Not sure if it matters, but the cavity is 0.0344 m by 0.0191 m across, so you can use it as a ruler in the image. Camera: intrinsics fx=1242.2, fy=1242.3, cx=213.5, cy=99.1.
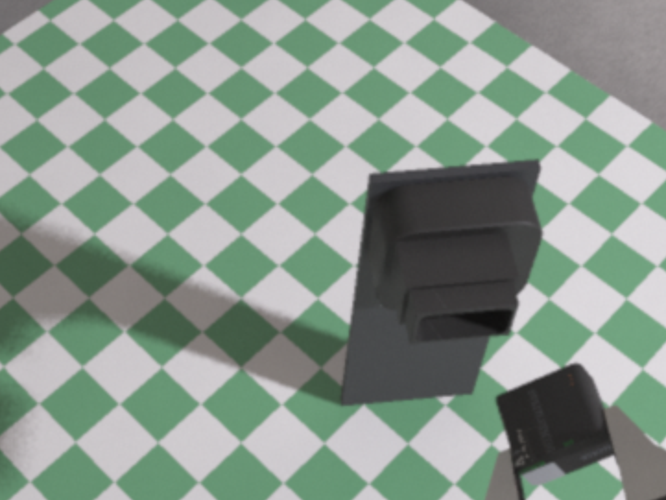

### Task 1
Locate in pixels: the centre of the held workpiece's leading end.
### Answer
(544, 389)

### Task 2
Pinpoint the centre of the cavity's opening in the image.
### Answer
(463, 325)

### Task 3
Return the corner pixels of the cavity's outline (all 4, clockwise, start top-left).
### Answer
(419, 316), (514, 307), (506, 334), (414, 342)

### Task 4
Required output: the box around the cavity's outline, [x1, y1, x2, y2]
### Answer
[414, 307, 514, 342]

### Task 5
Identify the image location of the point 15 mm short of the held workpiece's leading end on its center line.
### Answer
(557, 427)

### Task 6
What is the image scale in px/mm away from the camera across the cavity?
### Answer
1.3

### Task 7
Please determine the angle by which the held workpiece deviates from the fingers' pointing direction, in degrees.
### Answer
20°

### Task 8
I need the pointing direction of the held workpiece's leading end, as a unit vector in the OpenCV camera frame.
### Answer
[-0.10, -0.67, 0.73]

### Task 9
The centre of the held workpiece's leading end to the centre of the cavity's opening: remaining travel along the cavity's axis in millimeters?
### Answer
29.6 mm

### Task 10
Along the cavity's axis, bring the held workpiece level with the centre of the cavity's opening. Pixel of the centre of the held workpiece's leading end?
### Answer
(523, 315)

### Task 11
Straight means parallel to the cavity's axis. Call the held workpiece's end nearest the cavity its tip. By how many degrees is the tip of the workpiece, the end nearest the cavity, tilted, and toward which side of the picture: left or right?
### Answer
3° to the left

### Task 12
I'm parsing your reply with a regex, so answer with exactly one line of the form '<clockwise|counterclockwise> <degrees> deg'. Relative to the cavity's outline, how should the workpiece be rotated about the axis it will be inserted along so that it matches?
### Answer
clockwise 31 deg

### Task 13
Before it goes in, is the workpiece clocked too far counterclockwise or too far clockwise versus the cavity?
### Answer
counterclockwise

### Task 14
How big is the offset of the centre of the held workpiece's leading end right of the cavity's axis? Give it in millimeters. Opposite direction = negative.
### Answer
21.5

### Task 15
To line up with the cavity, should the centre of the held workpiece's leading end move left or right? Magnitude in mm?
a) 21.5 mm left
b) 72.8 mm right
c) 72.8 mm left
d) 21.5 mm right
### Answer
a

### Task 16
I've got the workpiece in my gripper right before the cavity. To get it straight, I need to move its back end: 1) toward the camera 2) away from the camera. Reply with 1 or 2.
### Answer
2

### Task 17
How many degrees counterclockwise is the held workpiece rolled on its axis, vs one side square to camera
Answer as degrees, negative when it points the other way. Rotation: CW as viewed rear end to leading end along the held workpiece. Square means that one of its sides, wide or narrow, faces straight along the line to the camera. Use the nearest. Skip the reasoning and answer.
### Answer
13
